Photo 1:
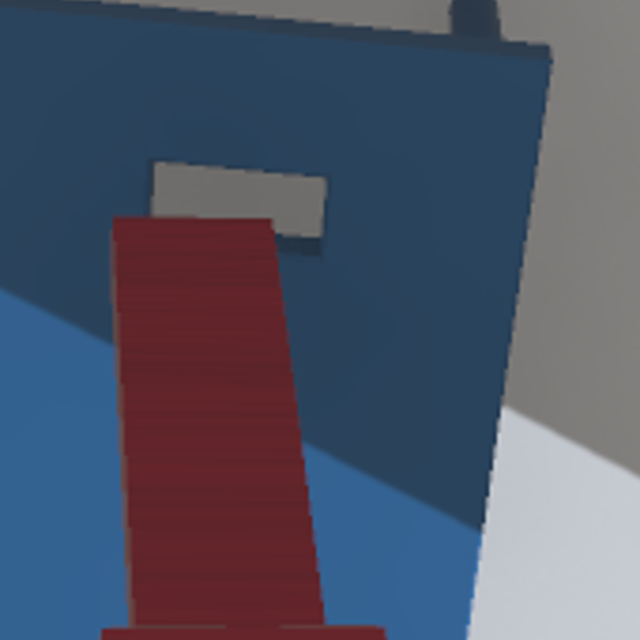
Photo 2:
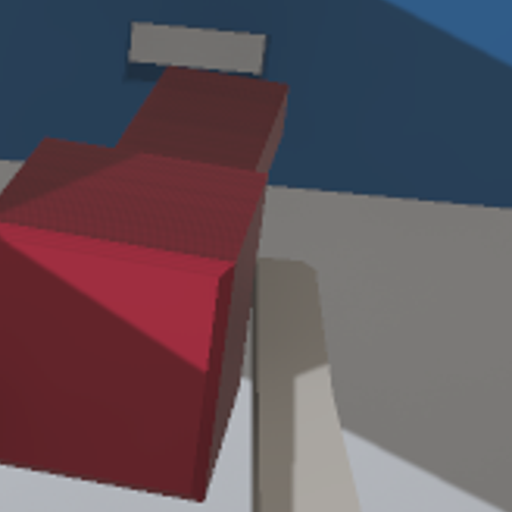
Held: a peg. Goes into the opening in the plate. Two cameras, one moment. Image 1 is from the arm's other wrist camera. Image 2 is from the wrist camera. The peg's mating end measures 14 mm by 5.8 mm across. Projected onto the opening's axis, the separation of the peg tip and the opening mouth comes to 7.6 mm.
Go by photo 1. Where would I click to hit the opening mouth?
(236, 211)
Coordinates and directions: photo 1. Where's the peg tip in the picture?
(190, 239)
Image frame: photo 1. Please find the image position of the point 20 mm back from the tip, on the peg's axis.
(204, 394)
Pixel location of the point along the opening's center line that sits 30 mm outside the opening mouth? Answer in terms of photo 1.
(211, 358)
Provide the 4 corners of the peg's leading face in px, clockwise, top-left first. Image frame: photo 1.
(118, 217), (264, 219), (260, 260), (116, 258)
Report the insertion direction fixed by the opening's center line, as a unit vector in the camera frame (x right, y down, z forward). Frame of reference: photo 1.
[0.04, -0.48, 0.88]
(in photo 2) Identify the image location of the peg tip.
(226, 97)
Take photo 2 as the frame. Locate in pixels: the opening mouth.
(196, 59)
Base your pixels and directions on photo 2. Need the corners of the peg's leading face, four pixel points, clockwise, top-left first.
(173, 69), (284, 87), (278, 126), (169, 108)
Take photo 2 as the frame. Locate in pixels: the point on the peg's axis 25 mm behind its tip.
(193, 163)
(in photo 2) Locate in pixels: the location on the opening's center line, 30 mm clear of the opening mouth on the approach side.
(190, 206)
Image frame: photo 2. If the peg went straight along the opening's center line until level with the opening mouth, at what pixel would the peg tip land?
(226, 63)
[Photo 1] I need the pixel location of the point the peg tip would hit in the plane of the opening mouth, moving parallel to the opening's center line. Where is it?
(197, 205)
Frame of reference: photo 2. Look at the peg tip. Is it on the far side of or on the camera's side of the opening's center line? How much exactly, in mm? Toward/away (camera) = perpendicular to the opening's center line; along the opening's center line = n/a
0.5 mm to the far side
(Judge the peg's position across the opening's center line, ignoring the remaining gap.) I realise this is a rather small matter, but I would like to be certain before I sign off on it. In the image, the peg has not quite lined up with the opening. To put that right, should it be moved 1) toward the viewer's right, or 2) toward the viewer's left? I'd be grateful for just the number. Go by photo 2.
2
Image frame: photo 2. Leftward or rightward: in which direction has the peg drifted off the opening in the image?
Rightward
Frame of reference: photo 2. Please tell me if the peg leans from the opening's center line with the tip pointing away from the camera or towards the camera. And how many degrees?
16° away
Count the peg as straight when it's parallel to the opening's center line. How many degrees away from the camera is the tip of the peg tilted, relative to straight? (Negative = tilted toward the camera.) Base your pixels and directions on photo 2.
16°
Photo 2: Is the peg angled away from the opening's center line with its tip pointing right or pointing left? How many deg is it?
8° right
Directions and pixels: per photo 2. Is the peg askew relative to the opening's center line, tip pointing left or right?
Right
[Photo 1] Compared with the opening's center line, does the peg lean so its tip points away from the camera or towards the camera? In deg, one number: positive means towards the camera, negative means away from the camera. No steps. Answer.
+14
